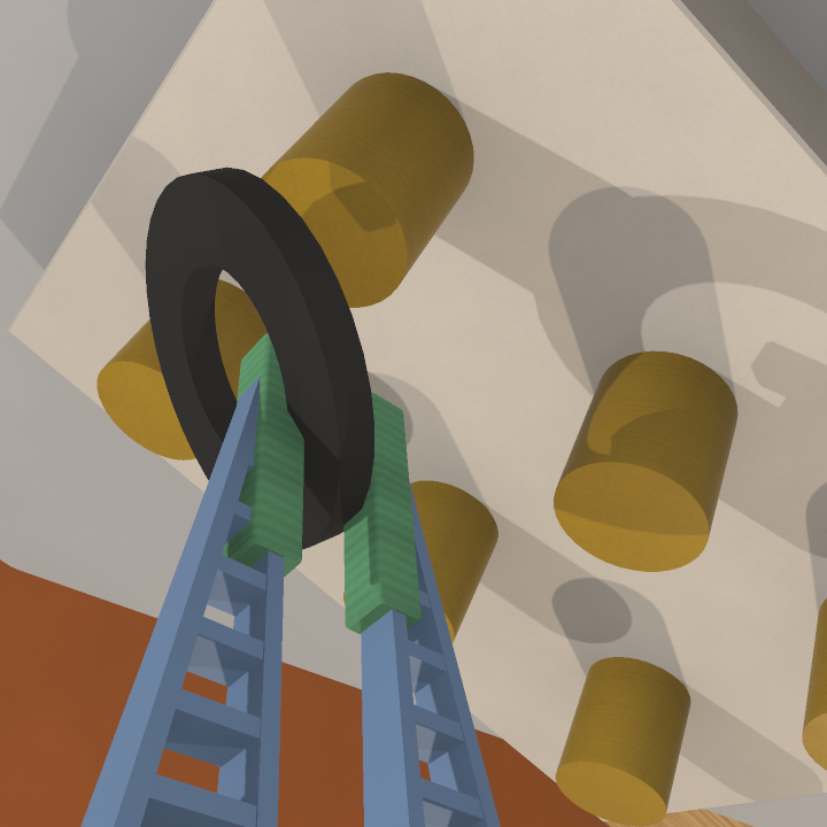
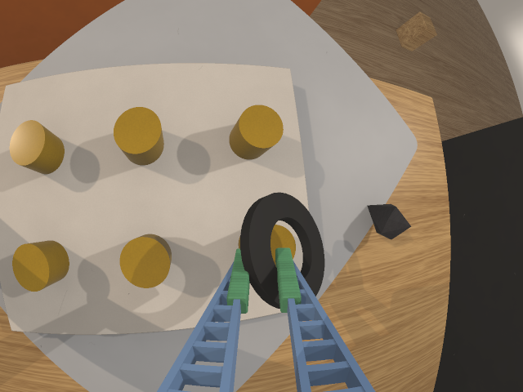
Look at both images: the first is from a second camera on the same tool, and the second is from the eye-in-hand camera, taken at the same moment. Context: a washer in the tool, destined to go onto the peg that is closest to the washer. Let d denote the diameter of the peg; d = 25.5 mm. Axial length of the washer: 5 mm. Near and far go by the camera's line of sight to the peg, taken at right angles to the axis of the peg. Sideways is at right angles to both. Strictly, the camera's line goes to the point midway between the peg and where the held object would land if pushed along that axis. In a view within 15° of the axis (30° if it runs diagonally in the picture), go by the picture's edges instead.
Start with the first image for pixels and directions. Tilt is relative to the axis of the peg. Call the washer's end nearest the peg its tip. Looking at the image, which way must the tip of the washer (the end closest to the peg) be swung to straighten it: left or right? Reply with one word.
left

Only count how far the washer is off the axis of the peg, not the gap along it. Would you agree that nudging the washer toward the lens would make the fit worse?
No

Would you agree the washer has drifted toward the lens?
No

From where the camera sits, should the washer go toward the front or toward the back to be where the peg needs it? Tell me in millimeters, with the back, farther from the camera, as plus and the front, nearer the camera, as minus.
-2.0 mm

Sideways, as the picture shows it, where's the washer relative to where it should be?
Too far right

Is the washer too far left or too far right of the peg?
right
